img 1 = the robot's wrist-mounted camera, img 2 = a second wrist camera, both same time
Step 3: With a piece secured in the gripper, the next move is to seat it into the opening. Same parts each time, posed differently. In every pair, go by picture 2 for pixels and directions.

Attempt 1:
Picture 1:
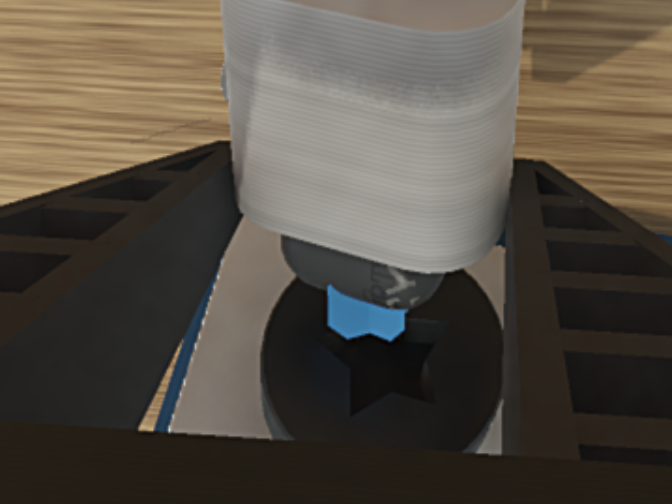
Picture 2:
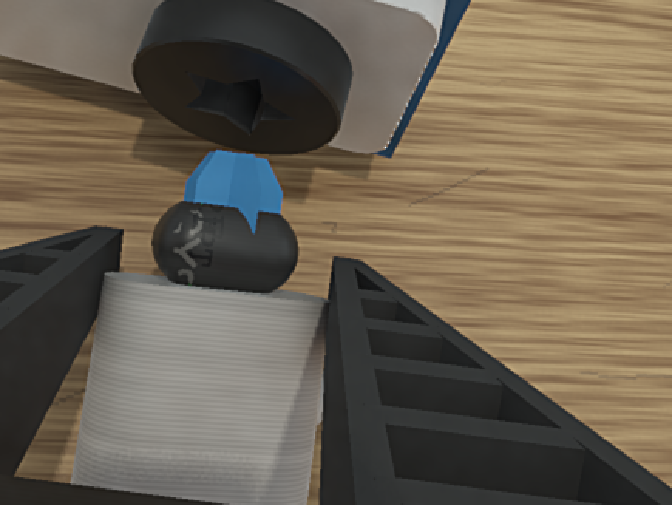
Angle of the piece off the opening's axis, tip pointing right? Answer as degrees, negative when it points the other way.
-9.6

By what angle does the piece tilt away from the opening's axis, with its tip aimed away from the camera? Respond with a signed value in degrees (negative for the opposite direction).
-19.7

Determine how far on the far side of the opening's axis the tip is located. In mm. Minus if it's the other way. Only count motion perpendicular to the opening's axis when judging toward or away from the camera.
0.6

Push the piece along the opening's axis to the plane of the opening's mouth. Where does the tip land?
[251, 110]

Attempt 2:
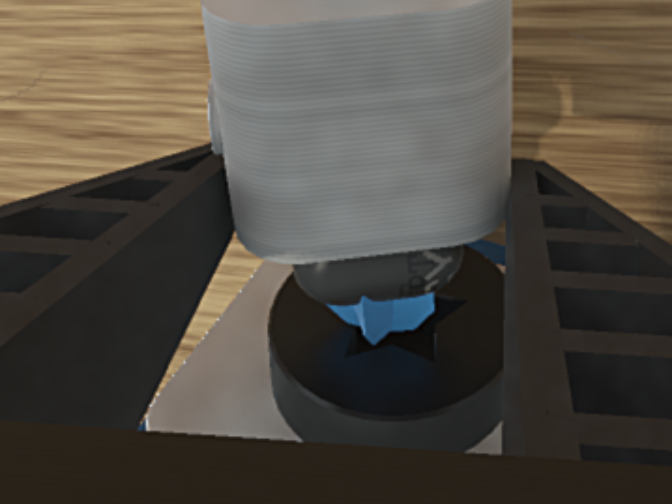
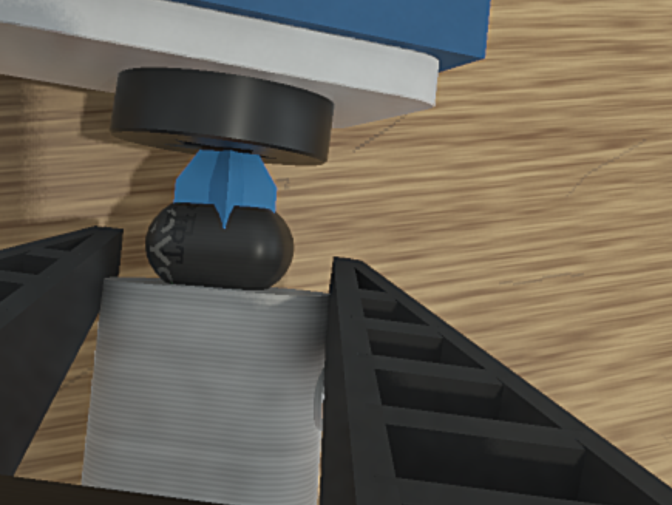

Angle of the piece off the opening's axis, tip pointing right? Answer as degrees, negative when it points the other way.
-3.1

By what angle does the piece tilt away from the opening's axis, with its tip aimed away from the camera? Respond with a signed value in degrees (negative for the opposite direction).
0.9

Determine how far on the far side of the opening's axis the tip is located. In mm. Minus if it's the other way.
-1.3

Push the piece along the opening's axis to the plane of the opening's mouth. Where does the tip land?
[229, 150]

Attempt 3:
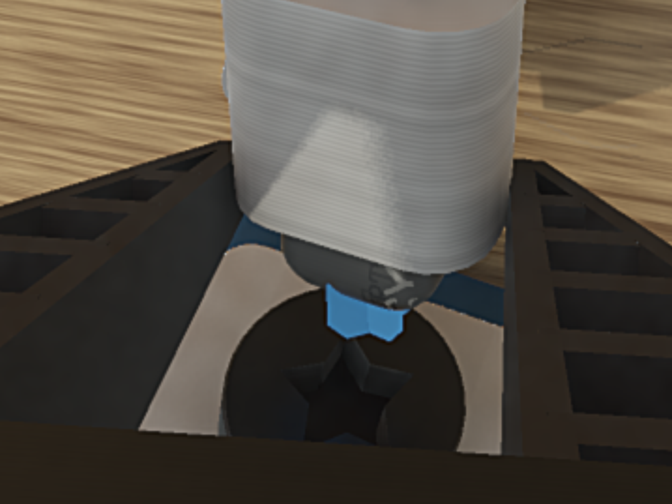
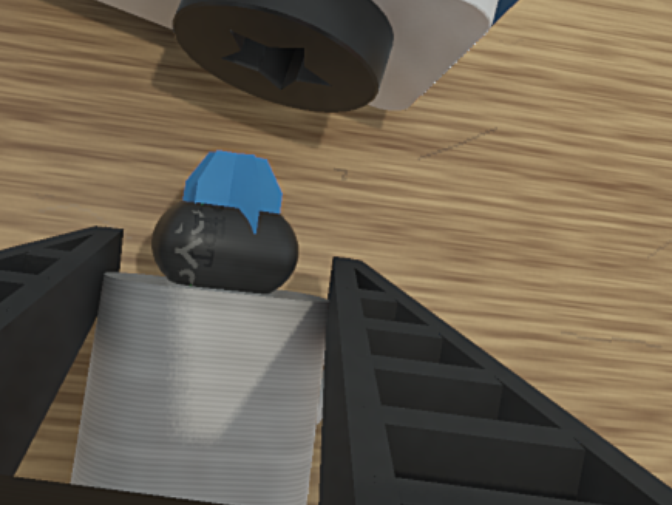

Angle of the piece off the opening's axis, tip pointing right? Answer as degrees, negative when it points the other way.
-12.1

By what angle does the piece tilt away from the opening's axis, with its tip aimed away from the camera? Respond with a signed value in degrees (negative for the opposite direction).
-11.9

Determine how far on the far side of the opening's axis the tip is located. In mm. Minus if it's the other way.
2.7

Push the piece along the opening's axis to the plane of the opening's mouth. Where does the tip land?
[268, 69]

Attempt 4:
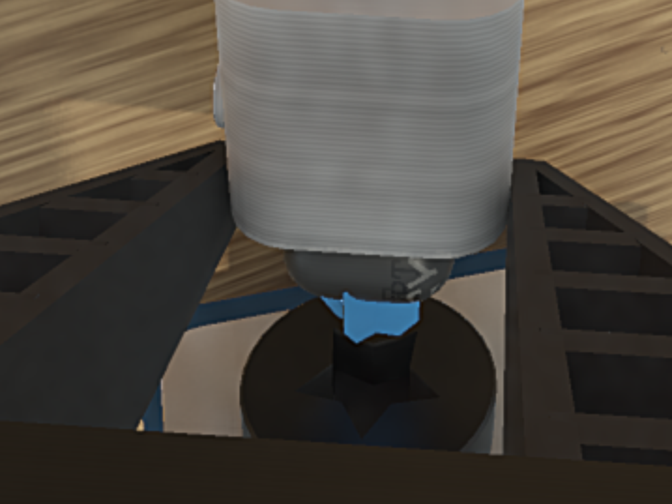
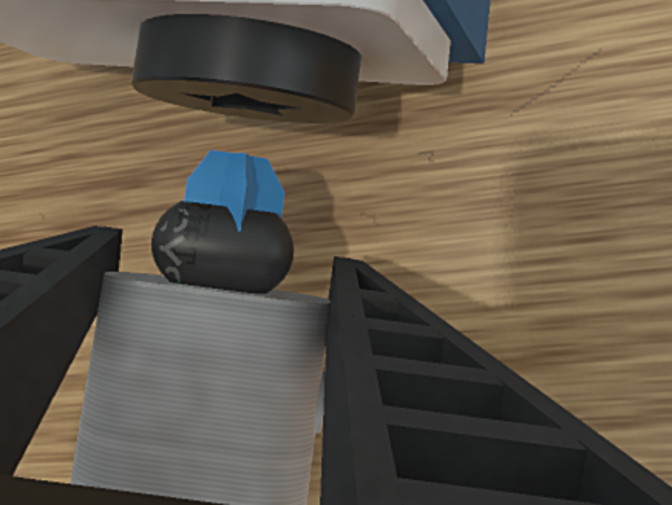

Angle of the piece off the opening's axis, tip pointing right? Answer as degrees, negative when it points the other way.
0.0

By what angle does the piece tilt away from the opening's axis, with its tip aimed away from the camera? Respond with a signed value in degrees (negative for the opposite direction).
0.0

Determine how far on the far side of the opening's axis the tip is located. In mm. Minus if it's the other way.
2.5

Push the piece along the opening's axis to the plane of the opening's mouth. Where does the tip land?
[244, 106]

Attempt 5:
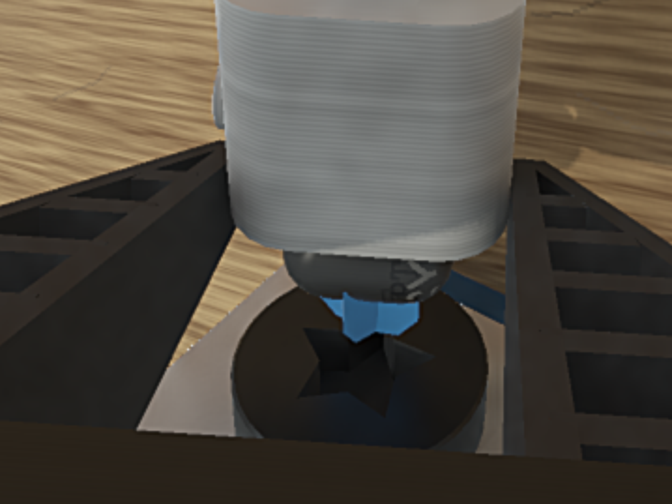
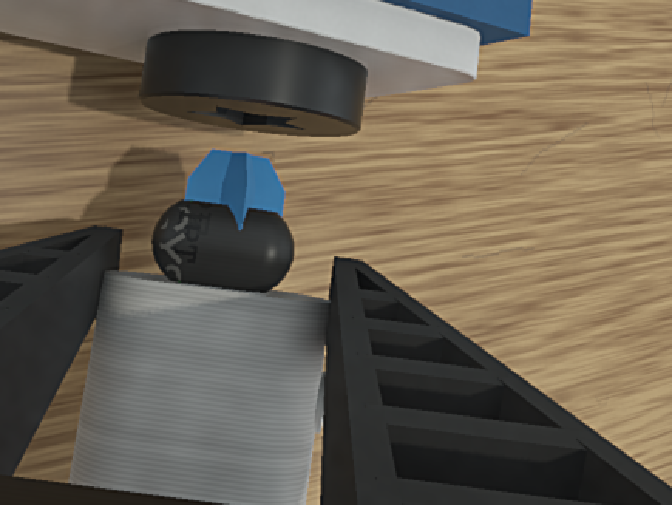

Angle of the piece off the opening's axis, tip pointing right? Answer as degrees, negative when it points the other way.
0.2

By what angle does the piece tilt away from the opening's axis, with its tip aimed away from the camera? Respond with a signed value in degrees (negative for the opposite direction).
0.5

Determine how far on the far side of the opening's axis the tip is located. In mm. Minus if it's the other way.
2.1

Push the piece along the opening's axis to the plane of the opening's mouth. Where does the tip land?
[243, 119]

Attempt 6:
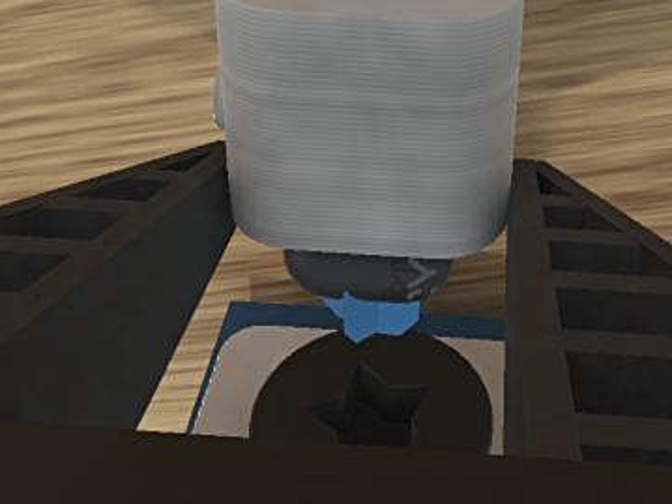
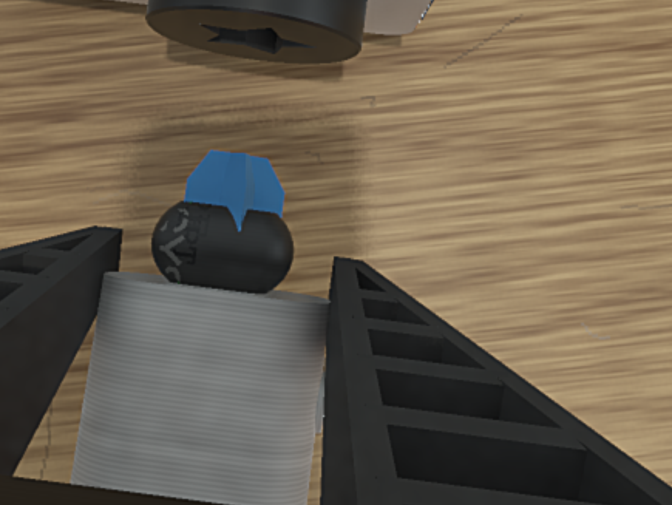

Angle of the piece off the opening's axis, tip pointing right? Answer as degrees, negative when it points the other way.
0.0

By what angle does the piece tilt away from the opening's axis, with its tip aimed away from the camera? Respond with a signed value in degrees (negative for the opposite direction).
0.0

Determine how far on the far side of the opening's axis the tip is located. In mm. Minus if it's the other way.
0.0

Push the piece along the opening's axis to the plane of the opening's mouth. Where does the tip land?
[253, 39]
